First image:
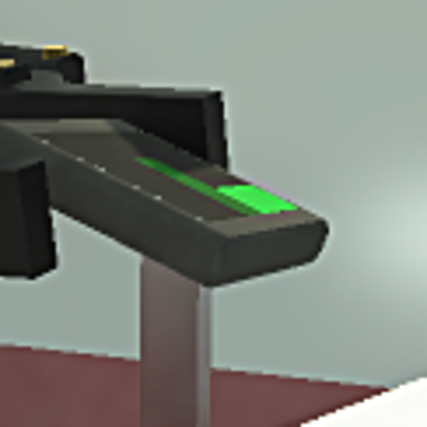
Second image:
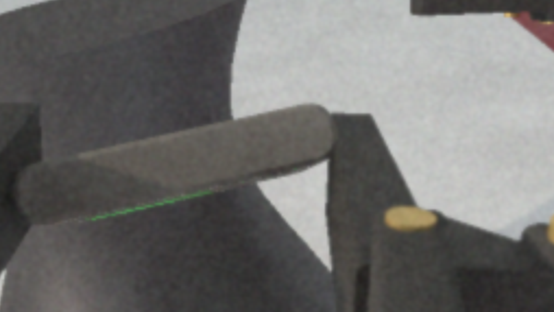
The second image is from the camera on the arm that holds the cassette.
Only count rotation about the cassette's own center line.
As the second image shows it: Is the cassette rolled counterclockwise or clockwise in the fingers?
counterclockwise

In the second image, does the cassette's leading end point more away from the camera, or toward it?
away
